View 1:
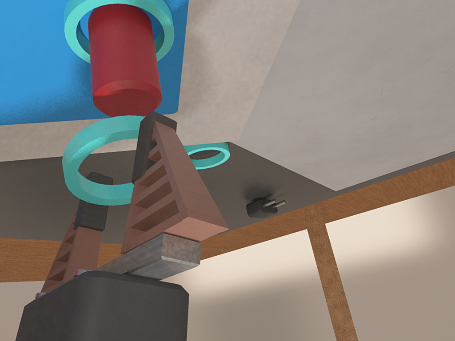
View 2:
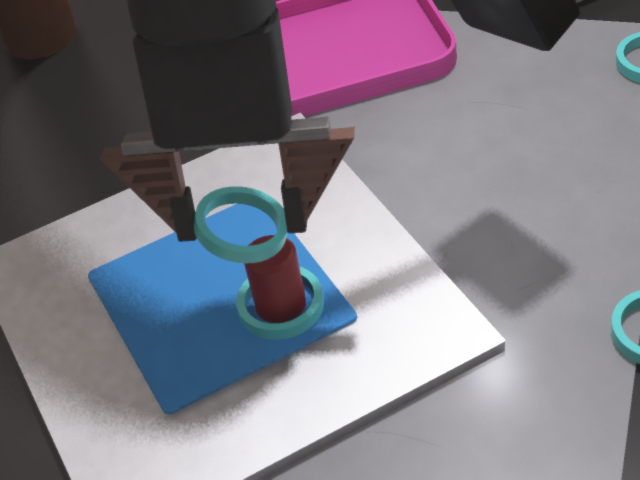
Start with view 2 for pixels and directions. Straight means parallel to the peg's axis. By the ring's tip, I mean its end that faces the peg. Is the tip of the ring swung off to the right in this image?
No.
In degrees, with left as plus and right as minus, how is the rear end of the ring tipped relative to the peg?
-17°
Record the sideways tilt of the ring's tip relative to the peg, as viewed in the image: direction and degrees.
Left, 17°
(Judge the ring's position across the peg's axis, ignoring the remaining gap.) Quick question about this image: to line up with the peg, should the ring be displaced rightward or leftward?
It should be displaced rightward.
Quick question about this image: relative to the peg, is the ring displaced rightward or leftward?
It's displaced leftward.
